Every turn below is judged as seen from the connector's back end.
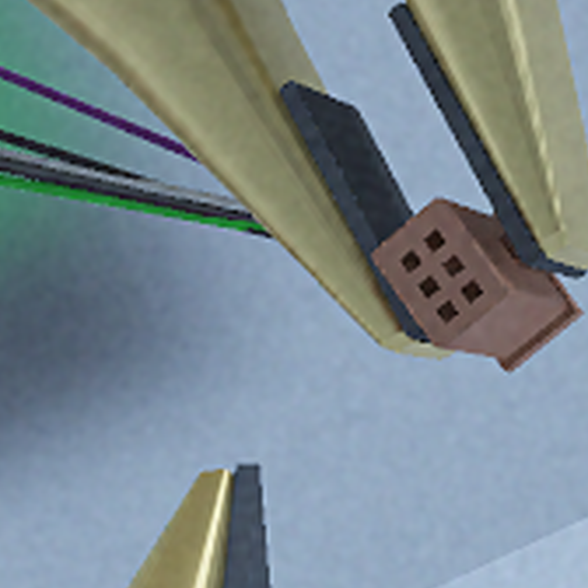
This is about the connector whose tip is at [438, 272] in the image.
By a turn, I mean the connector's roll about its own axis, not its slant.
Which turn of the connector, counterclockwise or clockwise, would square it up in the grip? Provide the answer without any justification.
Counterclockwise
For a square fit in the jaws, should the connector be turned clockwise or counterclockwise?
Counterclockwise
